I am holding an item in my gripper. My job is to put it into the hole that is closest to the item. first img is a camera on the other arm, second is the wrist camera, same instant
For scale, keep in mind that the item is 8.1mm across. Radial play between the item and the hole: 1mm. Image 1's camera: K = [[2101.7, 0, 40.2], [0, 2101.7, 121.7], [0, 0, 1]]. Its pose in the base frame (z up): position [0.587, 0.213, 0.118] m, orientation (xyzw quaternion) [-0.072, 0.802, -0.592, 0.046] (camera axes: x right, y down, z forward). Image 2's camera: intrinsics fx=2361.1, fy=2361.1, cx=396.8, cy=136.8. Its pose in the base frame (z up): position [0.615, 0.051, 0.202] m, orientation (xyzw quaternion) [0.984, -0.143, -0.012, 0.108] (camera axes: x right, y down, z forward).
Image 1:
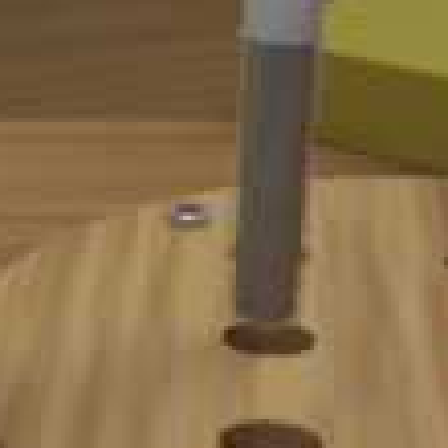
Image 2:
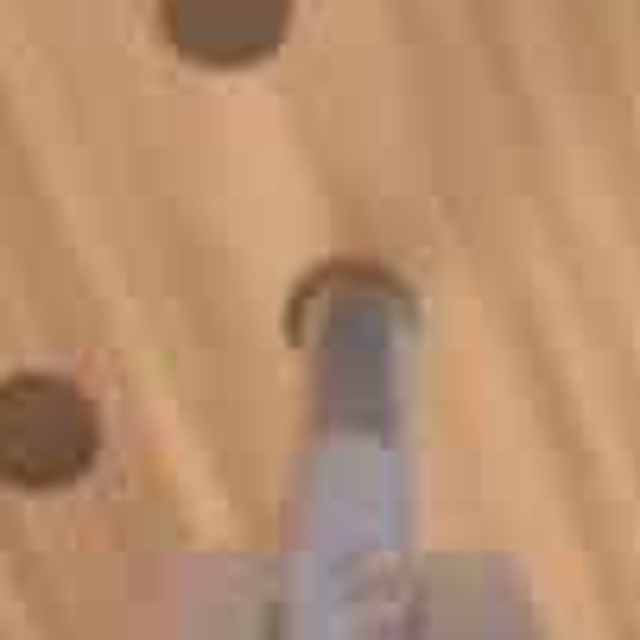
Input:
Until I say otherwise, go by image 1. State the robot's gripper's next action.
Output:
It's lined up and straight, so guide it straight in.
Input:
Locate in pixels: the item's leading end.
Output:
[264, 318]
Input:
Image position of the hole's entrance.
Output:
[268, 338]
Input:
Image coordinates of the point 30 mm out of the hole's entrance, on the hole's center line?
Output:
[281, 71]
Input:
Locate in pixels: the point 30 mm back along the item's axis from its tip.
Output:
[281, 48]
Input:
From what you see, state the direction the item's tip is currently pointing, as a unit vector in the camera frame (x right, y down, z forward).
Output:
[-0.03, 0.96, 0.26]
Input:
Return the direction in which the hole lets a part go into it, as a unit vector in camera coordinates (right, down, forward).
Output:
[-0.01, 0.96, 0.30]
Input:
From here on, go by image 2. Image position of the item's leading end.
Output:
[356, 327]
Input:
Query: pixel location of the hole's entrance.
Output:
[348, 319]
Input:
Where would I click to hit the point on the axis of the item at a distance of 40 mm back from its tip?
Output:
[348, 550]
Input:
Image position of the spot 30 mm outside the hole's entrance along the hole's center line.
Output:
[342, 454]
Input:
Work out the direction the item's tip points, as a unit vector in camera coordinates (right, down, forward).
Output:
[0.00, -0.25, 0.97]
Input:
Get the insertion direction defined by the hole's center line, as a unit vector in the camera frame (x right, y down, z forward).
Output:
[-0.01, -0.22, 0.98]
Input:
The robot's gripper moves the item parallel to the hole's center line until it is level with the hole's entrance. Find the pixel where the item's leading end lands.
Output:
[357, 319]
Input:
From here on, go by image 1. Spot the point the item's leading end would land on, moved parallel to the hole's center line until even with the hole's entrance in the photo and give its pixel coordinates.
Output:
[263, 336]
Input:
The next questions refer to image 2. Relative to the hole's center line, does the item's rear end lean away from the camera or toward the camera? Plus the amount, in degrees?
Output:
Away, 2 degrees
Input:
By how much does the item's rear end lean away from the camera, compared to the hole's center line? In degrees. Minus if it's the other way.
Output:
2
